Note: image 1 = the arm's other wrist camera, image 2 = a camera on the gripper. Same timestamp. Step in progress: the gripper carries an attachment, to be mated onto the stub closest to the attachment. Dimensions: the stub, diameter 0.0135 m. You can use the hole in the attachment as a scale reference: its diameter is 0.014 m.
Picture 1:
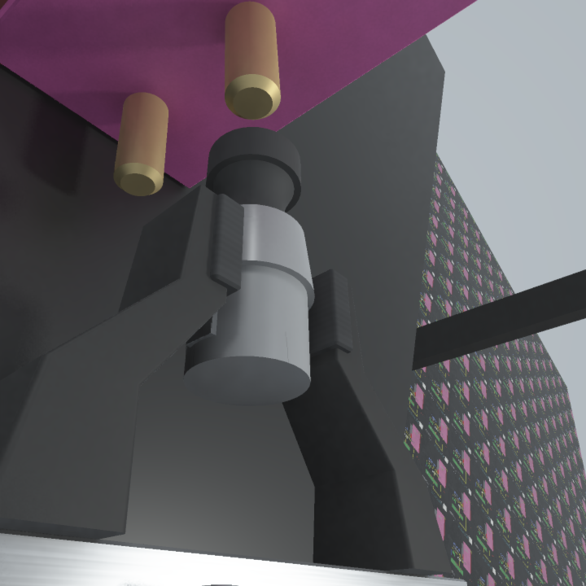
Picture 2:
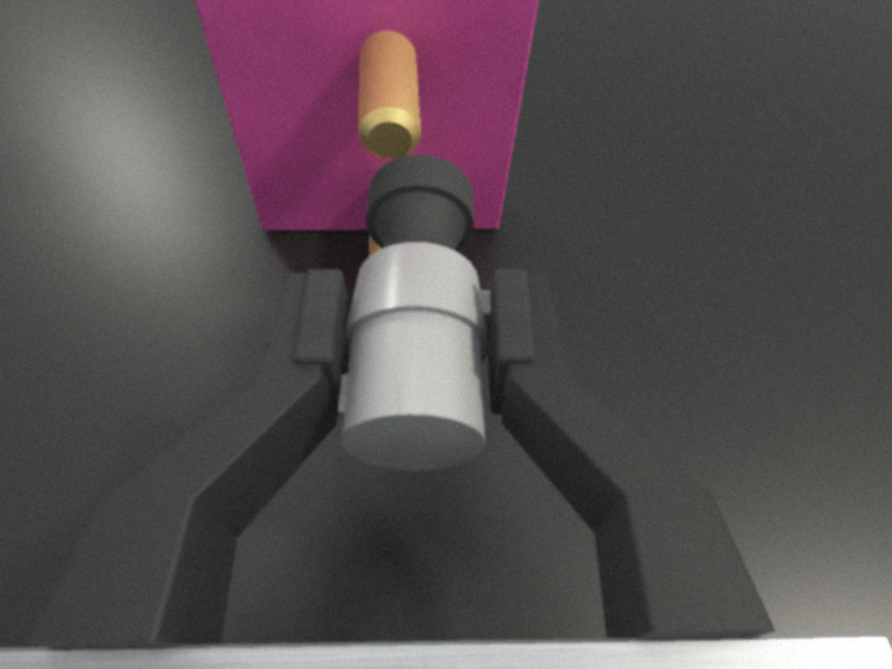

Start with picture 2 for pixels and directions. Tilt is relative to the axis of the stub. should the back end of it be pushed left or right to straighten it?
right

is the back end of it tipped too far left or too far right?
left

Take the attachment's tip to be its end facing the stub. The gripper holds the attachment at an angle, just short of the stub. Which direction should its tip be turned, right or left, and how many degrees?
Left, 3.6 degrees

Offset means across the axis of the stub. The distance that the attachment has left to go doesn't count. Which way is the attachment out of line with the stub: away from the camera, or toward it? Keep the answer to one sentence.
It is out of line away from the camera.

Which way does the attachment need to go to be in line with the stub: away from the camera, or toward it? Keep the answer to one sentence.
It needs to go toward the camera.

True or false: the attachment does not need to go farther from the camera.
True

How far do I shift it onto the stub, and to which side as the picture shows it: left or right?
6.2 mm to the left

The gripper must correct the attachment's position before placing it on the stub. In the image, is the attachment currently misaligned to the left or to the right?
To the right

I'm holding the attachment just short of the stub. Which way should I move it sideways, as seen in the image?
Left.
